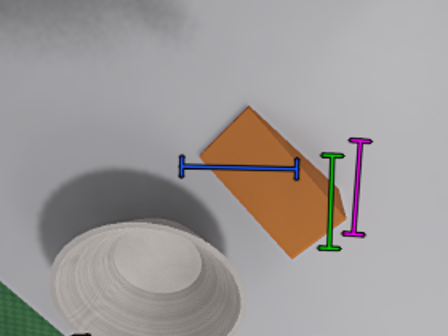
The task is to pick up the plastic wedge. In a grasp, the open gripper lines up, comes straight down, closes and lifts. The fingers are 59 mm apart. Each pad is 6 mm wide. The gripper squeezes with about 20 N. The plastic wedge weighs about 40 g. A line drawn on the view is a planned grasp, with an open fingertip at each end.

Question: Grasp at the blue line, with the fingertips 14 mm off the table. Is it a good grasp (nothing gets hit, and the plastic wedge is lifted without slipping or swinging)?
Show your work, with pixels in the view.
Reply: Open fingertips: (181, 166) and (296, 169)
Way in: a finger hits the plastic wedge at (305, 178).
Answer: No
